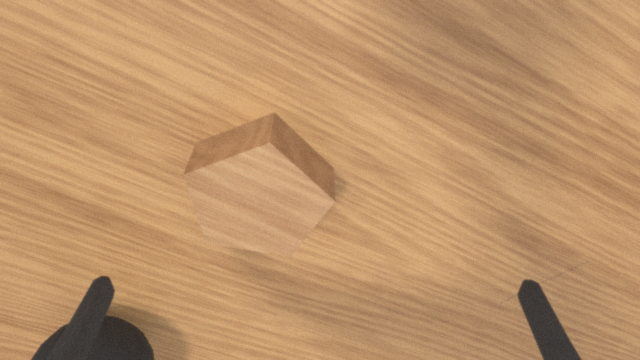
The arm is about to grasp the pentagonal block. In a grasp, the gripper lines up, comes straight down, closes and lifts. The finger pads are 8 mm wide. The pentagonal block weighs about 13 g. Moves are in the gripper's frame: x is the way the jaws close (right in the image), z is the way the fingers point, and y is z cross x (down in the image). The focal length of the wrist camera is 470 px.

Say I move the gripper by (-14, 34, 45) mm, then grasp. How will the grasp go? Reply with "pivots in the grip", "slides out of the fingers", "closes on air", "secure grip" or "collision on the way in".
closes on air

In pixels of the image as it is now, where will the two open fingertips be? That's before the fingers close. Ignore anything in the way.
(141, 247) and (413, 249)

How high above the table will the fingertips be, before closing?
3 mm
